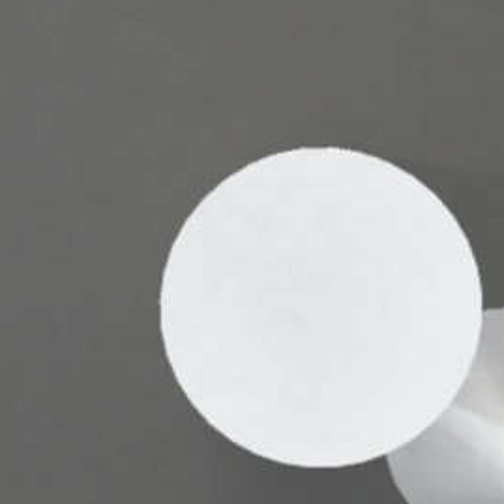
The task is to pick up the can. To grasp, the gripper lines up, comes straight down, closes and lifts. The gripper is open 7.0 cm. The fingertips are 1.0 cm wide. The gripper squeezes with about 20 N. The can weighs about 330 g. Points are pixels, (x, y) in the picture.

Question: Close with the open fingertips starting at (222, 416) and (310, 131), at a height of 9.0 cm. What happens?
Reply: It's held firmly, and lifts cleanly.
